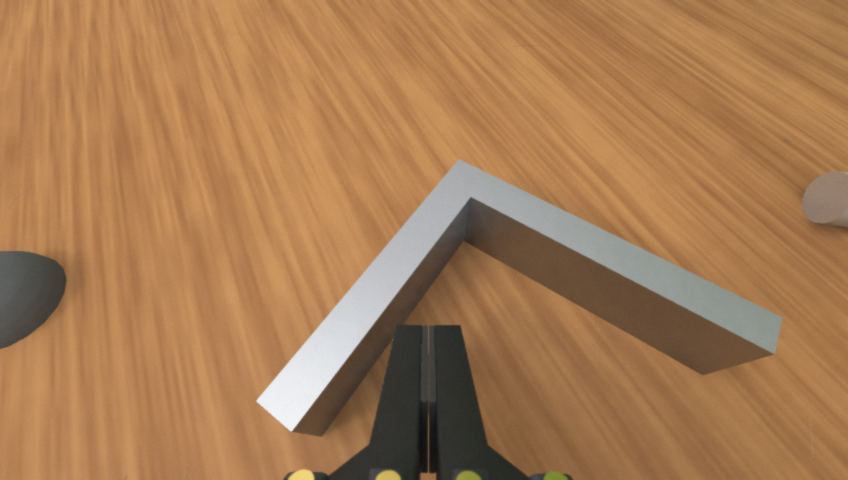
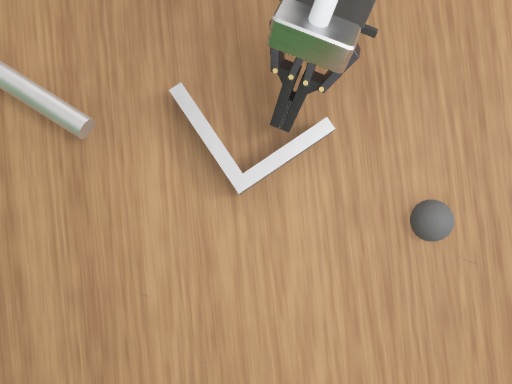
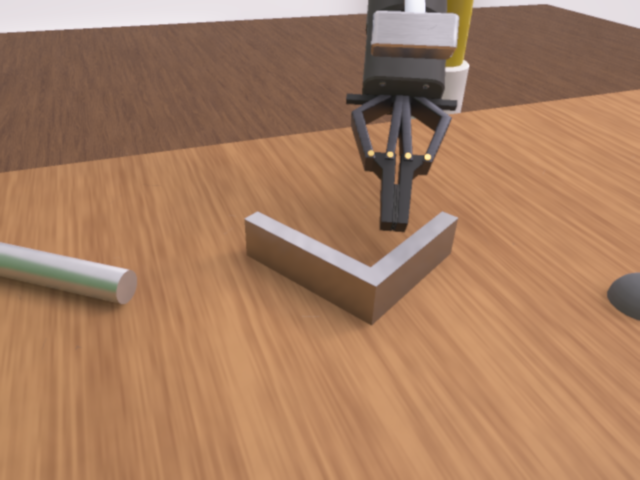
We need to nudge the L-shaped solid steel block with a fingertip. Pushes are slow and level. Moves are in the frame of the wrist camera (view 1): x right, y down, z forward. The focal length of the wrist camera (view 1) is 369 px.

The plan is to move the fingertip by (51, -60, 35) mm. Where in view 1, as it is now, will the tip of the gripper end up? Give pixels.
(551, 185)

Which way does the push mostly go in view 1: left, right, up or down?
up

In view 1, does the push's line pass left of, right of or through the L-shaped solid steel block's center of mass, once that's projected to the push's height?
Through it

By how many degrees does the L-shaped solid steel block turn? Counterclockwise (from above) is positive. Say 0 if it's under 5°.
0
